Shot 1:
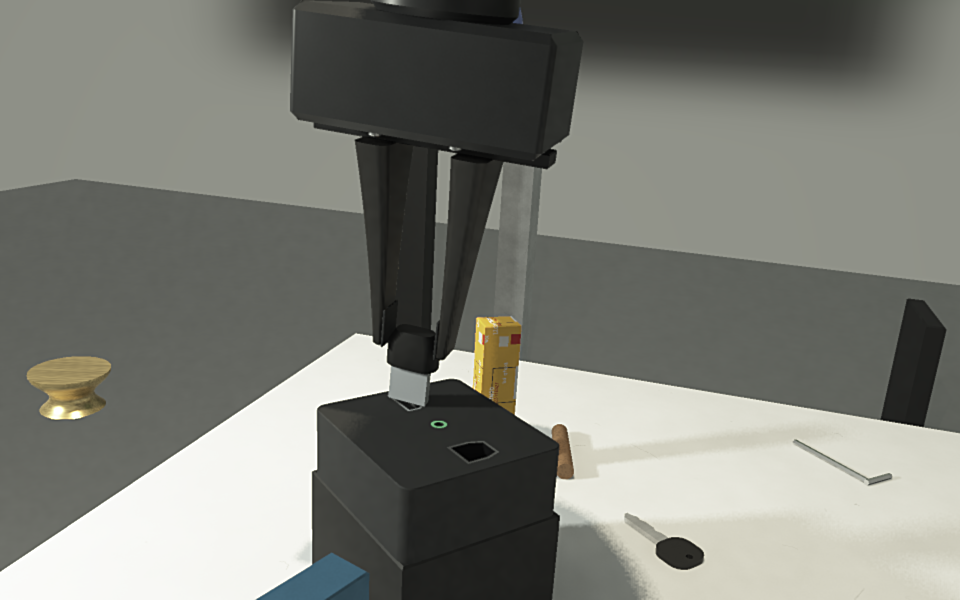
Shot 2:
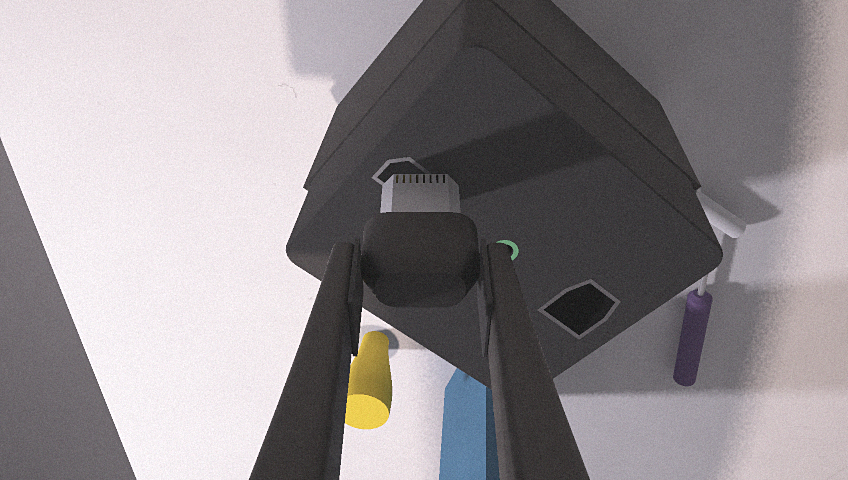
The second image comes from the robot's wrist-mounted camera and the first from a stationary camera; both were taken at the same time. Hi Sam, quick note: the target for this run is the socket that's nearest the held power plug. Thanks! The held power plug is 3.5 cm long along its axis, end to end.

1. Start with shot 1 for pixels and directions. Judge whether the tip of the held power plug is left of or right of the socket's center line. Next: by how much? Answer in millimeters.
0.9 mm right

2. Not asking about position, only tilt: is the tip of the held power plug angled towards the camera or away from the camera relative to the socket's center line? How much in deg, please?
5° away

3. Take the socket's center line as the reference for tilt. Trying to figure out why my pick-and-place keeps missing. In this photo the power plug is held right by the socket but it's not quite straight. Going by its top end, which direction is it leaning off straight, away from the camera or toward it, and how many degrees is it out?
Toward the camera, 5°

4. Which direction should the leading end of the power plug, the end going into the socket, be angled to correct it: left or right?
right

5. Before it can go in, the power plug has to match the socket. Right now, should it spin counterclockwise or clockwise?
clockwise

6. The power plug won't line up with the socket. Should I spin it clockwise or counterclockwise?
Spin it 39° clockwise.
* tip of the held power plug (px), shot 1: (409, 398)
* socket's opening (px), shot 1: (407, 400)
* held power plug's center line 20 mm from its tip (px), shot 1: (412, 360)
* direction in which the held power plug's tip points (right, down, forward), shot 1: [-0.11, 0.92, 0.37]
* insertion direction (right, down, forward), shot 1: [-0.06, 0.96, 0.29]
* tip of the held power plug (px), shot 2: (420, 187)
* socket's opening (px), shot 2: (418, 187)
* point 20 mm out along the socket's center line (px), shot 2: (410, 236)
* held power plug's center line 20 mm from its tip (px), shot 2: (420, 241)
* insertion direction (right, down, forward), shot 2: [0.08, -0.59, 0.80]
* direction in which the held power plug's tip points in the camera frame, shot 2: [0.00, -0.64, 0.77]
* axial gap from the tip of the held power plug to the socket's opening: 1.1 mm
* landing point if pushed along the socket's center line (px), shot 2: (420, 185)
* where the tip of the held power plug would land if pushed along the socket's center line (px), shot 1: (409, 400)
